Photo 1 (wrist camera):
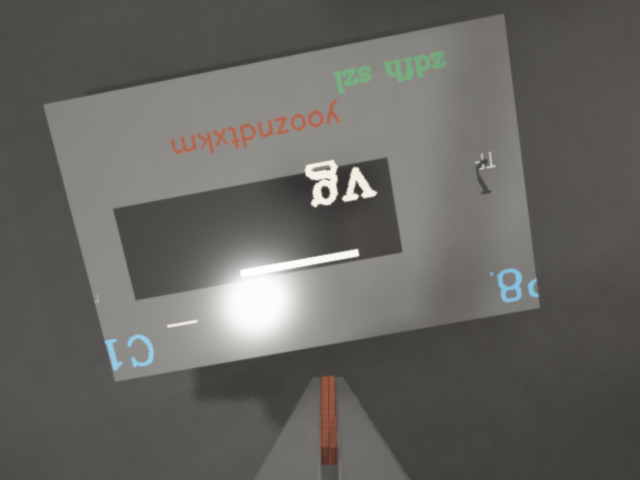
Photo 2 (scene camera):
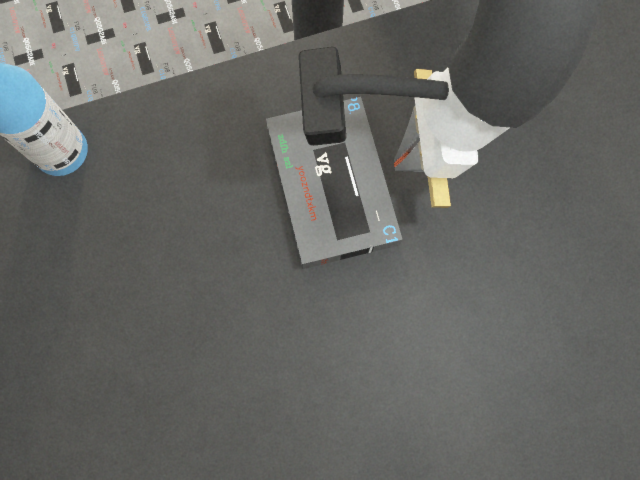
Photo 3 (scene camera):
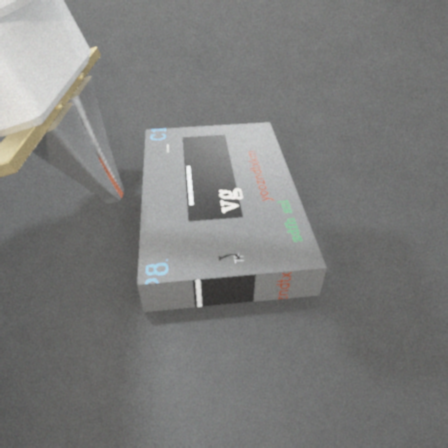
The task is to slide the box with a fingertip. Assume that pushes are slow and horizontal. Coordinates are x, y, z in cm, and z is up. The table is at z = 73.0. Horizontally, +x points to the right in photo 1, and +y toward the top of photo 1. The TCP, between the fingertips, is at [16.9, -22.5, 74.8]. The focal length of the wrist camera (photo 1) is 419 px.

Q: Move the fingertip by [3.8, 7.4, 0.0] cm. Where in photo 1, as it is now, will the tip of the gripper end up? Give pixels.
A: [439, 180]

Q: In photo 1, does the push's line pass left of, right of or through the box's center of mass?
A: Right of it

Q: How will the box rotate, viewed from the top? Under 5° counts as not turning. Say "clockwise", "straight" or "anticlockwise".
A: anticlockwise

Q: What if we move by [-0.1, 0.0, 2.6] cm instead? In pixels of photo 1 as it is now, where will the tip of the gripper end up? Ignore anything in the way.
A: [323, 424]

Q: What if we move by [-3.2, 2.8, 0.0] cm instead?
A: [238, 310]

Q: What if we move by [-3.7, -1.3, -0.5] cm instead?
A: [231, 410]

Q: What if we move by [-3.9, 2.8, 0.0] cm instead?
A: [219, 310]

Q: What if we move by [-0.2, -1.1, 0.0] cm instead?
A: [321, 413]

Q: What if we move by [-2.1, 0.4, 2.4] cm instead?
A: [262, 408]
